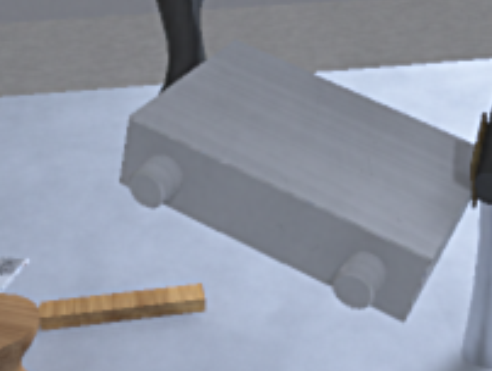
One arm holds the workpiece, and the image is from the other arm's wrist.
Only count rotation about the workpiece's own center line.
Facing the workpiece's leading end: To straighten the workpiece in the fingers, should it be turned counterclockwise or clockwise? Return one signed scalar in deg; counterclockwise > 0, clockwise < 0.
18.1

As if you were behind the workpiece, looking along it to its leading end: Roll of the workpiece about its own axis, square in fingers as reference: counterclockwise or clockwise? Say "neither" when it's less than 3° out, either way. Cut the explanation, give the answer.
Counterclockwise

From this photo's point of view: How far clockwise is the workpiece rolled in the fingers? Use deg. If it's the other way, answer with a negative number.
18.1

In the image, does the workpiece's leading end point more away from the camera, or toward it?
Toward

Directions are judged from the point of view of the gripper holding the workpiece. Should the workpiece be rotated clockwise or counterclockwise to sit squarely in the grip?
Clockwise
